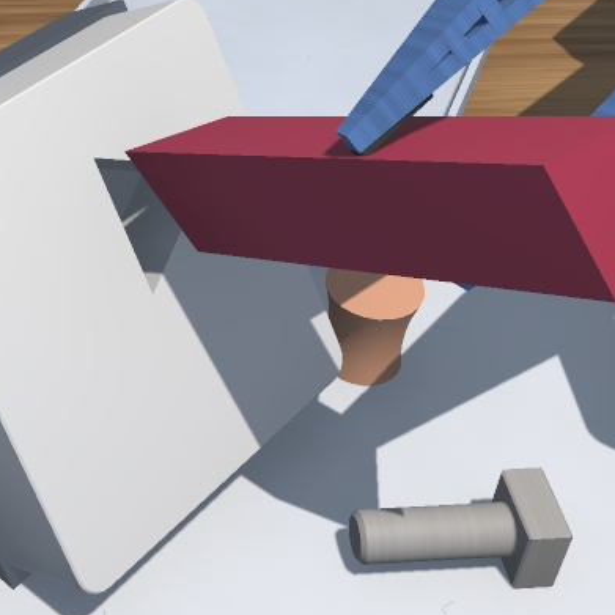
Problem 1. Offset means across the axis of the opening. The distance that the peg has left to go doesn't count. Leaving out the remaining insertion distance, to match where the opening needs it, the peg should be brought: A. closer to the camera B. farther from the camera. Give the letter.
A
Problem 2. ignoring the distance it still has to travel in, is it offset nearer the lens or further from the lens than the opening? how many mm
further from the lens, 1.1 mm
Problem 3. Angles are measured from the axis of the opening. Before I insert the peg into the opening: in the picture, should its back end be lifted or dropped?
Lifted
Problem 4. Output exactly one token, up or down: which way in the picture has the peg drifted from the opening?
up
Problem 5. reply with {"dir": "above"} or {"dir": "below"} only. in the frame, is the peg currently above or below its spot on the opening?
{"dir": "above"}
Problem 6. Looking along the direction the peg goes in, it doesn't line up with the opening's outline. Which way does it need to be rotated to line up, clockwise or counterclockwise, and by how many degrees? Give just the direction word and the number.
clockwise 18
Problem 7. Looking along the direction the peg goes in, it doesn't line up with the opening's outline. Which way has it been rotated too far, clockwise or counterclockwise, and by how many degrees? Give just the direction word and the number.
counterclockwise 18
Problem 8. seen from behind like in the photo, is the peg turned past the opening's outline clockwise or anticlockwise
anticlockwise
